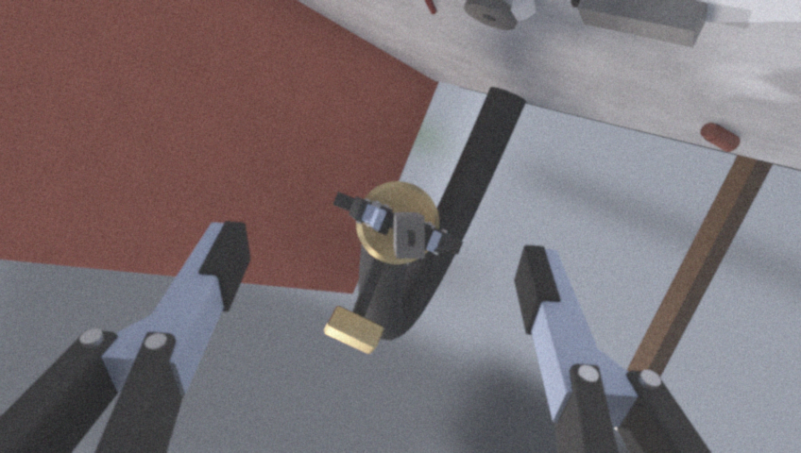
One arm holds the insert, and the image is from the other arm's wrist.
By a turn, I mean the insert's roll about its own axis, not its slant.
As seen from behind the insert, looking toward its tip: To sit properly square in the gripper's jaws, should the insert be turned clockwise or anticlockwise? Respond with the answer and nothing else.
anticlockwise

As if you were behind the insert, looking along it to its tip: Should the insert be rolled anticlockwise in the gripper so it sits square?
yes

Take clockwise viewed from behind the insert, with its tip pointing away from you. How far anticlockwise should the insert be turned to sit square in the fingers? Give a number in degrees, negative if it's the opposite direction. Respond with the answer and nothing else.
22.2

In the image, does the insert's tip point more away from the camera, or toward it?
toward

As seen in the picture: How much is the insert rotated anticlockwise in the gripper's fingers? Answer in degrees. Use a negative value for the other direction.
22.2
